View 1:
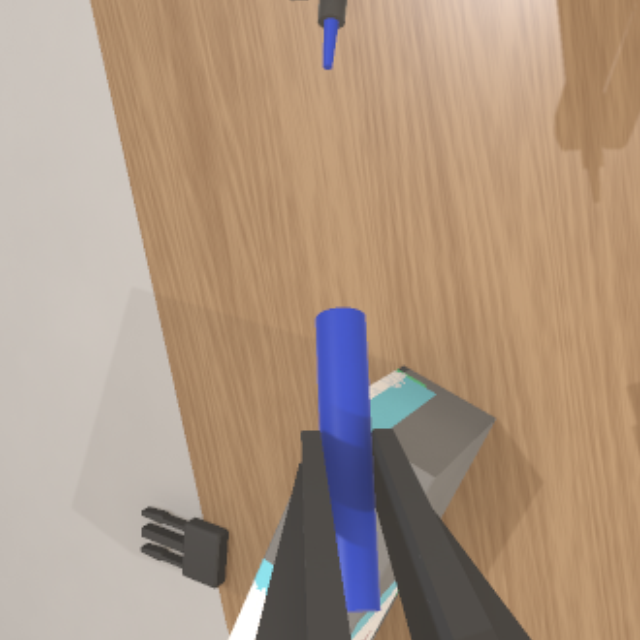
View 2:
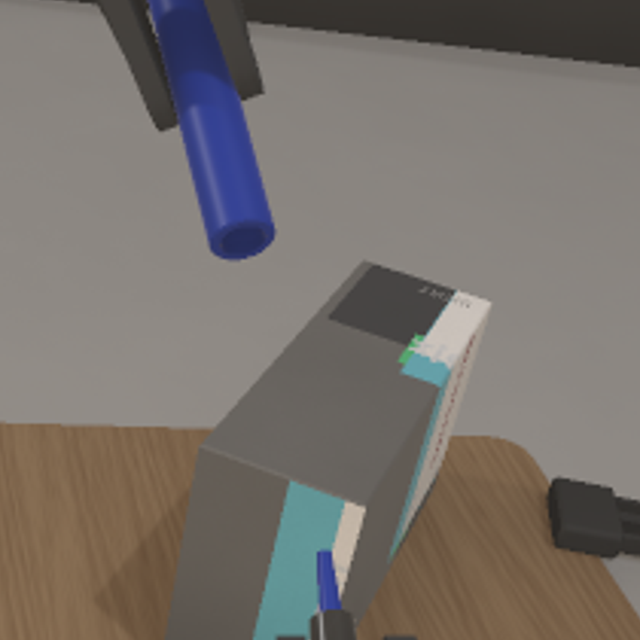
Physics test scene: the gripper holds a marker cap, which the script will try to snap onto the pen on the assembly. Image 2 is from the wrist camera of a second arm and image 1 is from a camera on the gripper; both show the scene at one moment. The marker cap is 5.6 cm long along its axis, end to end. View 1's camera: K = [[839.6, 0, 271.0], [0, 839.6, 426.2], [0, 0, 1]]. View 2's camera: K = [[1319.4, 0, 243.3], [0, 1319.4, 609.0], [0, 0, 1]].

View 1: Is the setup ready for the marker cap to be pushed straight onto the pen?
No. Tilt the marker cap's tail end 6° left and 11° away from the camera, pivoting on its leading end. Move the marker cap 6.3 mm left and 3.3 mm away from the camera. Then slide it straight on.
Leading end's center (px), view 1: (340, 316)
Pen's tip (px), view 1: (327, 67)
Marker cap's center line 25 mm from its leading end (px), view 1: (345, 441)
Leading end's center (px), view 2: (243, 241)
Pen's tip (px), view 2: (324, 553)
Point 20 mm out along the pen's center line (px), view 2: (310, 423)
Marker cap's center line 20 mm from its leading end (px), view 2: (213, 127)
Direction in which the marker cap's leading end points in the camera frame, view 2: [0.22, 0.93, -0.31]
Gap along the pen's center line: 51.5 mm
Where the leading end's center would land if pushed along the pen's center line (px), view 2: (269, 551)
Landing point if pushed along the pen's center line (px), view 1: (359, 61)
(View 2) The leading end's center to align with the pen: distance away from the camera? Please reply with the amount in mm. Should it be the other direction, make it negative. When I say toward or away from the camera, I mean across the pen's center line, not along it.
2.0
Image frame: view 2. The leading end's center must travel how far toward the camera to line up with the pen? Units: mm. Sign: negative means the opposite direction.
-2.0
